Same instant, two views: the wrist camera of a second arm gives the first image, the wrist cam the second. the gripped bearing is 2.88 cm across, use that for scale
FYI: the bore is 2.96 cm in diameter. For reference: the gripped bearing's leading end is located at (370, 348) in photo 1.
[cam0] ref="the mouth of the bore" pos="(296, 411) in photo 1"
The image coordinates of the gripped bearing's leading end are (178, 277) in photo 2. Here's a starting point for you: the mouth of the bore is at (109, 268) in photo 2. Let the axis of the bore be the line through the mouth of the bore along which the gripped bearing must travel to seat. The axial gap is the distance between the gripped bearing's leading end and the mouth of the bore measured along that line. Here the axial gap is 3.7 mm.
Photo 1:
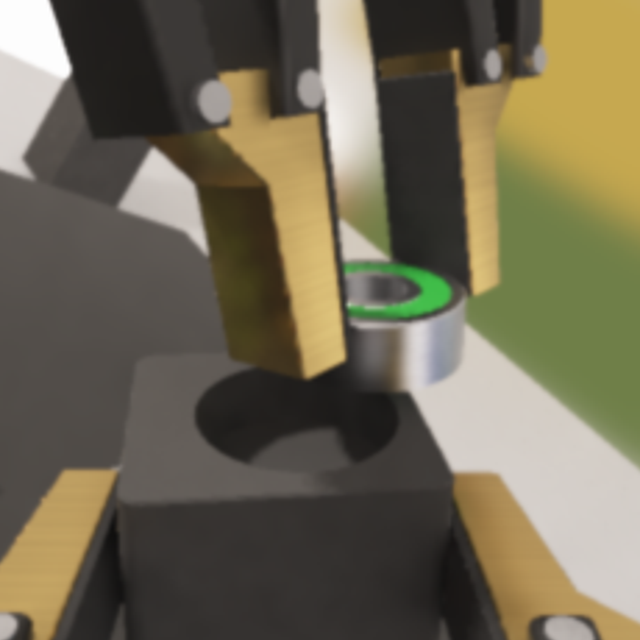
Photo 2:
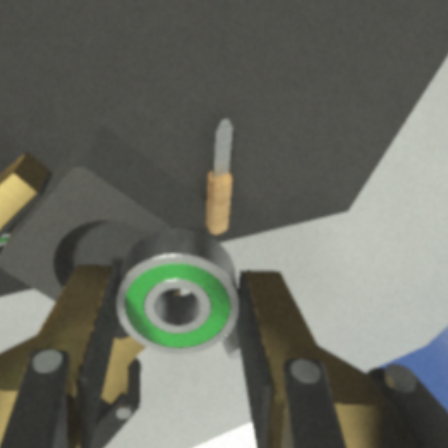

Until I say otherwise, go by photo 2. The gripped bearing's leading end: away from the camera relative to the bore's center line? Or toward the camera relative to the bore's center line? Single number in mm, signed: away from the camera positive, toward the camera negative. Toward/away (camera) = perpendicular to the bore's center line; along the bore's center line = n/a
-2
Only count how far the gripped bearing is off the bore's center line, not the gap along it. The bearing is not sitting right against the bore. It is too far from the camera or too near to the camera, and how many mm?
Too near to the camera, by 2 mm.
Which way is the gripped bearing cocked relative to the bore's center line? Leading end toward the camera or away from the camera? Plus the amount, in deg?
Away, 2°
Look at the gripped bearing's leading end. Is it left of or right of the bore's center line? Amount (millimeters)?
Right, 18 mm
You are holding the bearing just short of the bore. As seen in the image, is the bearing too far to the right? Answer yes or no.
Yes
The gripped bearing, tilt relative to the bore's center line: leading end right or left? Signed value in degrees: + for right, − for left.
1
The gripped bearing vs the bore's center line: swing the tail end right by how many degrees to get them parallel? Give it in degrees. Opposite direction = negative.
1
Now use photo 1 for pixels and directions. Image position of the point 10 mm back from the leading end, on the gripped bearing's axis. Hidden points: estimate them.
(371, 290)
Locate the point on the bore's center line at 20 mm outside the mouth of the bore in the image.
(299, 282)
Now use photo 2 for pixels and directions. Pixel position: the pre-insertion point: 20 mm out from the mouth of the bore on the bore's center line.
(97, 328)
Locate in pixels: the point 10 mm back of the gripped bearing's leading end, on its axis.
(177, 306)
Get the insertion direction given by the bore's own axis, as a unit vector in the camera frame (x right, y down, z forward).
[0.02, -0.38, 0.92]
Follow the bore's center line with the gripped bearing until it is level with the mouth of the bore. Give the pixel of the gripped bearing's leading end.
(178, 267)
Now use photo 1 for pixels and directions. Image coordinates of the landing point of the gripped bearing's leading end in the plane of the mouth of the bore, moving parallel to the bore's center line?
(369, 369)
